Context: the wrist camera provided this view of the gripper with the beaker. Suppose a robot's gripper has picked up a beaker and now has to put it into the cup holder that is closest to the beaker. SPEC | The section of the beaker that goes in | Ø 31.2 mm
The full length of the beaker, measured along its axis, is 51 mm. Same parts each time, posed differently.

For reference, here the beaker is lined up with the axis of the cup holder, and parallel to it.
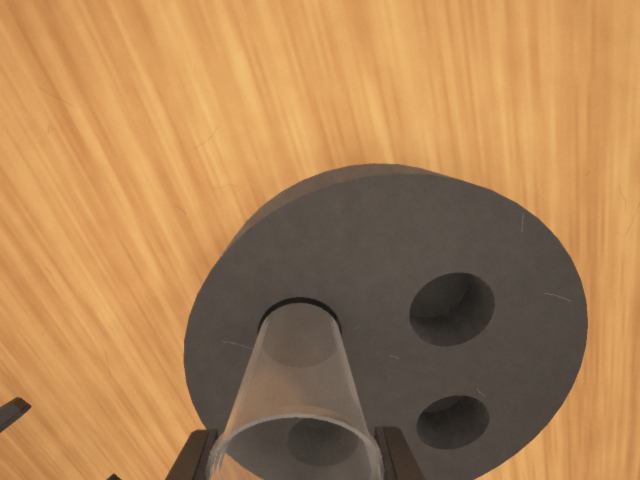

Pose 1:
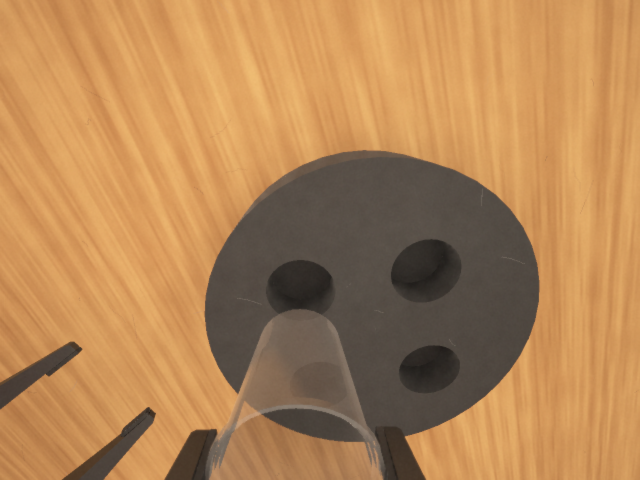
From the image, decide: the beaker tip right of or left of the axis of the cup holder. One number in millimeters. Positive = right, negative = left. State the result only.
0.2
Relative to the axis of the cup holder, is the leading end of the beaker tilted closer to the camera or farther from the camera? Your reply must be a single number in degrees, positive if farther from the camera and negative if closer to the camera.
6
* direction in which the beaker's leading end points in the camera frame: [-0.02, -0.26, 0.97]

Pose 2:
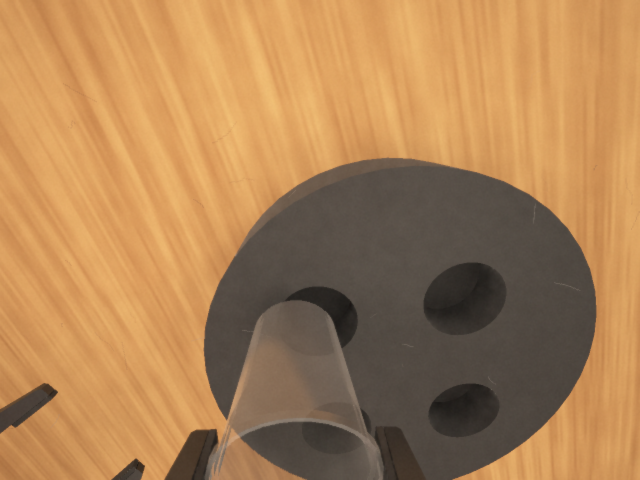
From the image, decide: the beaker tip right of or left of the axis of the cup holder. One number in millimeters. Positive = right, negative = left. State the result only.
-8.8
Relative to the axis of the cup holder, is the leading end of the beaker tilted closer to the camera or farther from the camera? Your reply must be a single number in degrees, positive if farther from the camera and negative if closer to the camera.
-2
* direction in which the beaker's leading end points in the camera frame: [-0.06, -0.37, 0.93]

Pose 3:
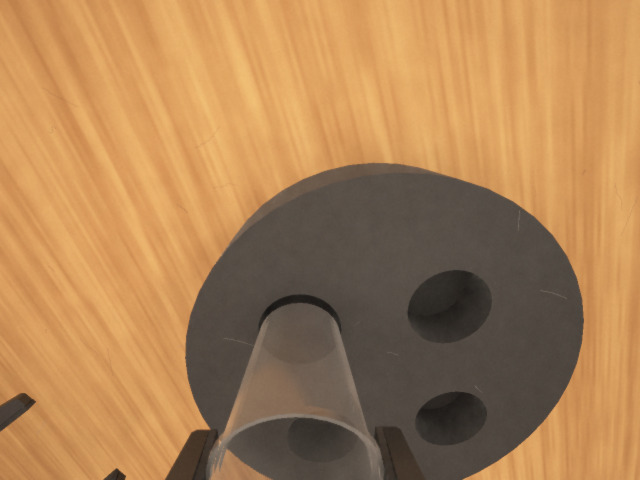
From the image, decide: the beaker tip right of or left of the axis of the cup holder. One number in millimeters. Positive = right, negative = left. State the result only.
0.0
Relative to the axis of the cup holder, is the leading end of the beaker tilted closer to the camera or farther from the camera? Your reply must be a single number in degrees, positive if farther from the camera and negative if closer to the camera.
0
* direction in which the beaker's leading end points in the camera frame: [-0.02, -0.33, 0.94]

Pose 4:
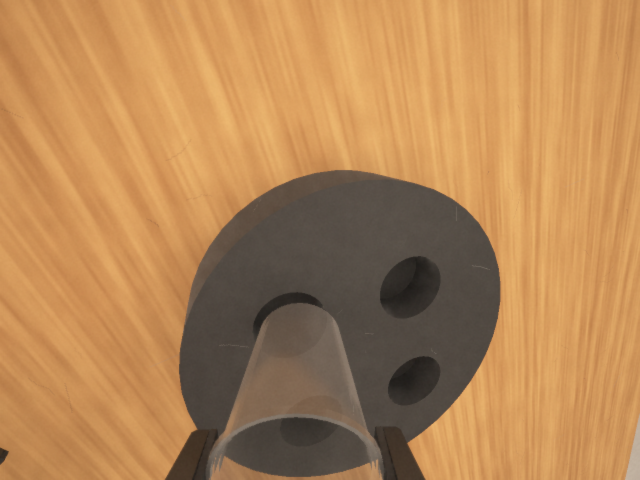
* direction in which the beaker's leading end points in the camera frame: [-0.02, -0.33, 0.94]

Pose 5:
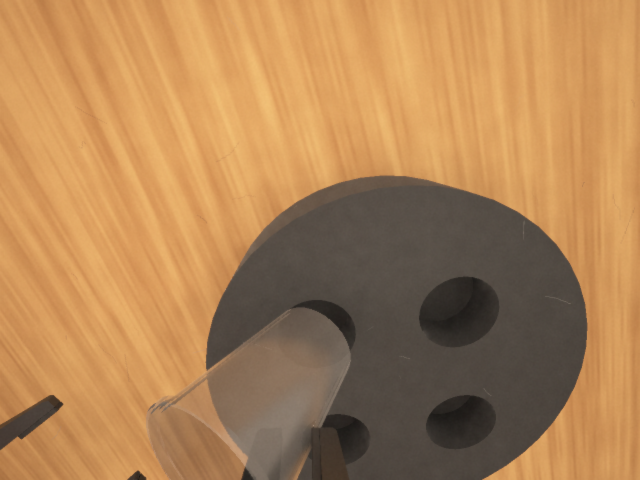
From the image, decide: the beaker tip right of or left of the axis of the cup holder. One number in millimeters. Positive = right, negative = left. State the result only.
-2.1
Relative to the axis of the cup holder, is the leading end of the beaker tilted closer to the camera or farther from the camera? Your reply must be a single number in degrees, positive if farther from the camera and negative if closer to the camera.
-2
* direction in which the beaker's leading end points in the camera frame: [0.48, -0.31, 0.82]

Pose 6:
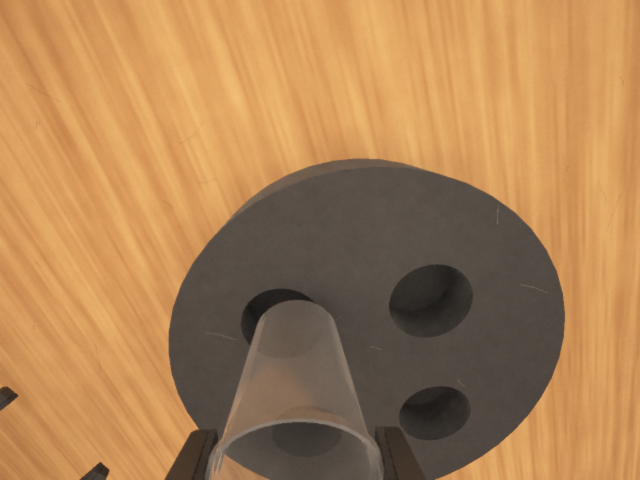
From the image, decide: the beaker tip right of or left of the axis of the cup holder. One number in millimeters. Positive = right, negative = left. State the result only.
5.9
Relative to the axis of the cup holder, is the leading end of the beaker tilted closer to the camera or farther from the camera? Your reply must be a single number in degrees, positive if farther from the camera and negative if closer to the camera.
-2
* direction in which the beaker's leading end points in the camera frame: [-0.05, -0.37, 0.93]

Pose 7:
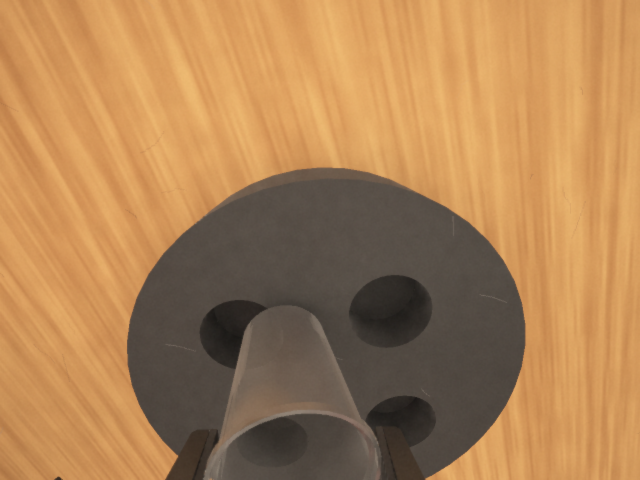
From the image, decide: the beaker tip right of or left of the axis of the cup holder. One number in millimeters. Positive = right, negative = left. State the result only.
16.5
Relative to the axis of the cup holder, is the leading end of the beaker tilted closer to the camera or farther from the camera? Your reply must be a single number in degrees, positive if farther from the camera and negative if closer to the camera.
2
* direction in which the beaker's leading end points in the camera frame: [-0.15, -0.31, 0.94]
